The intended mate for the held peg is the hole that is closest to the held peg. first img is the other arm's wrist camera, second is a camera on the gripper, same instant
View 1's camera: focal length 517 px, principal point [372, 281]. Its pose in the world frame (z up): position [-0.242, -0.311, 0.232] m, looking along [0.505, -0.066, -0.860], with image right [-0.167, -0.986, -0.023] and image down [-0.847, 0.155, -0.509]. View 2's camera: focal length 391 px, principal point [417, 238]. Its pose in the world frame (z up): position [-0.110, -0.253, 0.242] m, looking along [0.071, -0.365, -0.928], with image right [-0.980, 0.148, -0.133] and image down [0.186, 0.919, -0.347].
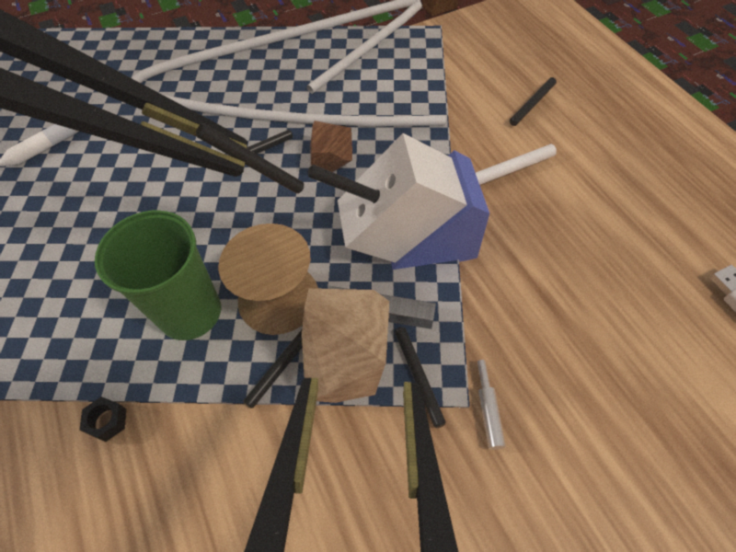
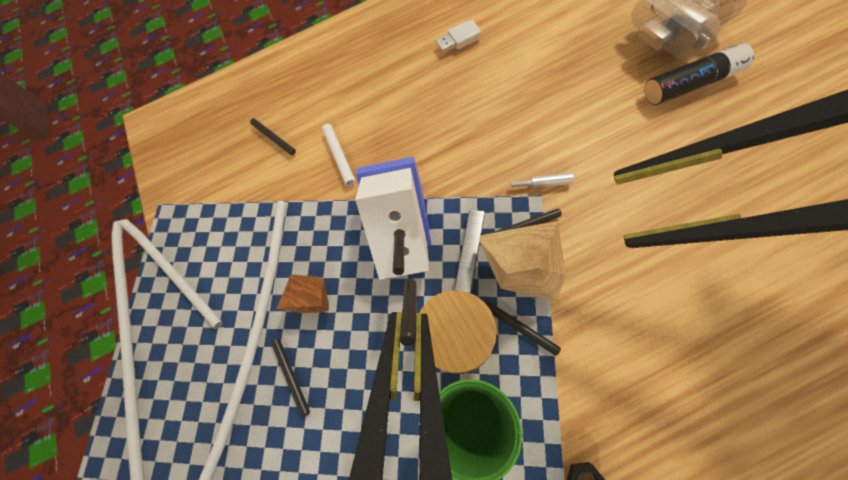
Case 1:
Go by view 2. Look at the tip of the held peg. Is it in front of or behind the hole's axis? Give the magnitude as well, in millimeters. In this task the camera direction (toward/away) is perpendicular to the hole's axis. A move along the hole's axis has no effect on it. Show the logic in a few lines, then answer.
View 2: tip at [410, 283], hole at [403, 252]
View 1: tip at [300, 188], hole at [360, 210]
Let g be the gap along the axis, d the offset away from view 2's camera, and s the offset to the right in view 2
s ≈ 3.4 mm
In view 2 it looks 15.0 mm out along the axis: 0.52 g + 0.85 d - 0.01 s = 15.0
In view 1 it looks 27.5 mm out along the axis: 0.84 g + 0.44 d - 0.32 s = 27.5
Solving: g = 36.4 mm, d = -4.6 mm
=> 4.6 mm in front
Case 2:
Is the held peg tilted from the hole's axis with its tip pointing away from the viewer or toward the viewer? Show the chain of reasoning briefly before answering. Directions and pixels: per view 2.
If it were straight, the held peg would be seen about 36° from end-on
It's seen about 24° from end-on
Its tail end leans 36 - 24 = 12° toward the viewer, so its tip points away from the viewer
=> Away
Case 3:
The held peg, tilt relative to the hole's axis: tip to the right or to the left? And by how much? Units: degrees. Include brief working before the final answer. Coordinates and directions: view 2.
Tip at [410, 283]
50 mm back along its center line: [407, 340]
If it were straight, that would be at [412, 363]
The difference has a component of 4.3 px to the left
At about 2.75 px/mm, that's 4.3 / 2.75 = 1.6 mm
Its tail end leans asin(1.6 / 50) = 2° that way, so its tip points to the right
=> 2° right
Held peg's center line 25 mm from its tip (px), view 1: [254, 161]
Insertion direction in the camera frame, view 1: [0.78, 0.21, 0.60]
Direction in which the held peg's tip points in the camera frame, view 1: [0.63, 0.29, 0.72]
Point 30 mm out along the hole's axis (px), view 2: [403, 283]
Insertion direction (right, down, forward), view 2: [-0.03, -0.49, 0.87]
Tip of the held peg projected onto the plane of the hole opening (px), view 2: [409, 245]
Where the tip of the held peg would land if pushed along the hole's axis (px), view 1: [366, 212]
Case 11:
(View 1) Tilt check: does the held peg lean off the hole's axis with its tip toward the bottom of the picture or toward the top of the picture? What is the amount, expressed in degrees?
8° down
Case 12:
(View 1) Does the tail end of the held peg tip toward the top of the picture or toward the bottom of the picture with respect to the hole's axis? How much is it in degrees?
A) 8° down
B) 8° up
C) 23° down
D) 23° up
B
